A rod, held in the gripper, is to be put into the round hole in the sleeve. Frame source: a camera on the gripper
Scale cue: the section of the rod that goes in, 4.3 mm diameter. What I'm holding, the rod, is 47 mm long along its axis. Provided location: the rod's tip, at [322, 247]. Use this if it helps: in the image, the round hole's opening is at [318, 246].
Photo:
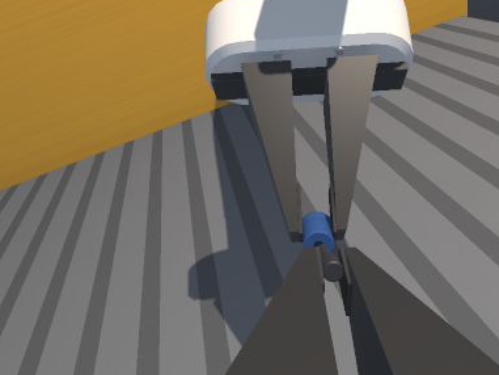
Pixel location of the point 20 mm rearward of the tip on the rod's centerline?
[326, 256]
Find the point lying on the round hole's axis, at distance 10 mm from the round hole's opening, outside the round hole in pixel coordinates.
[320, 255]
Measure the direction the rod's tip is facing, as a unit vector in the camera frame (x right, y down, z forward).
[0.01, -0.19, 0.98]
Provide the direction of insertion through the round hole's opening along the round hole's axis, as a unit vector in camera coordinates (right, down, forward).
[0.01, -0.47, 0.89]
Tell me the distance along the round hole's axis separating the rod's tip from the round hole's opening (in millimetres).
2.4
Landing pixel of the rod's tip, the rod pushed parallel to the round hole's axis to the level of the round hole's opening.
[321, 245]
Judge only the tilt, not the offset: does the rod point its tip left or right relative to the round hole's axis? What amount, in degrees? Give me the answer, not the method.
3.3° left
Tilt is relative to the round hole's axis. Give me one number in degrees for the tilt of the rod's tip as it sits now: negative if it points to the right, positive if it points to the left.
+3.3°
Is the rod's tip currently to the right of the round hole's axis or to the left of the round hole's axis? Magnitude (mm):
1.6 mm right
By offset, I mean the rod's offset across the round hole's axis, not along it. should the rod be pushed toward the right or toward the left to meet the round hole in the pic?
toward the left
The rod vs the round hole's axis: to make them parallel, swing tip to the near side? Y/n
yes
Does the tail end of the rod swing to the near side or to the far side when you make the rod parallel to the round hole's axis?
far side
